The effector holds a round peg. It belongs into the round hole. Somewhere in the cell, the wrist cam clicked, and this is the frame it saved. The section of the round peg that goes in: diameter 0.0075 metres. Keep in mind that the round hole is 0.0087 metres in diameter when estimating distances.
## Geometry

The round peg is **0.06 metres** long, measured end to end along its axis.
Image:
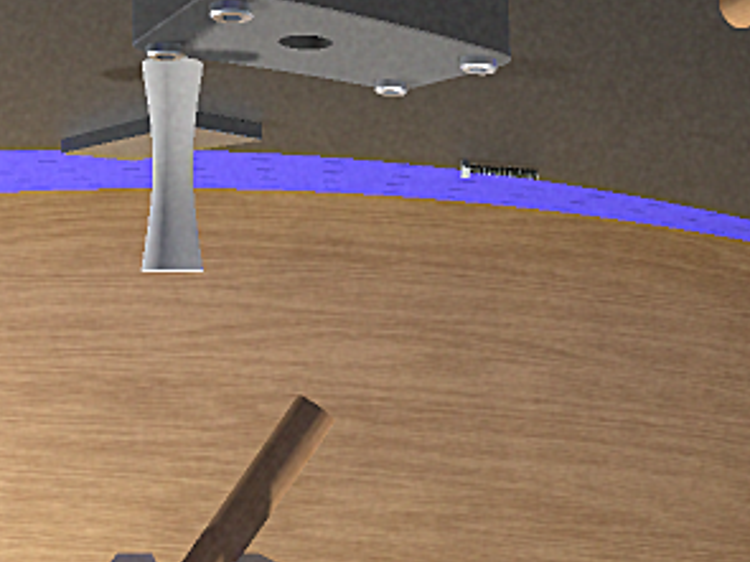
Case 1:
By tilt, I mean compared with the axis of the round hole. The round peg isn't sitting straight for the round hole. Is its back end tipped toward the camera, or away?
Toward
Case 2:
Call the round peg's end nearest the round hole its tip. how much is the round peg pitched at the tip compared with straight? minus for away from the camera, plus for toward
-16°
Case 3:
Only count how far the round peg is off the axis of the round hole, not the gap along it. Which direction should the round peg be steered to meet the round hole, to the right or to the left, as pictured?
It should be steered to the left.
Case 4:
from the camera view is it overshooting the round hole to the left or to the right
to the right
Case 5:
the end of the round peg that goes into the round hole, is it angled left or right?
right
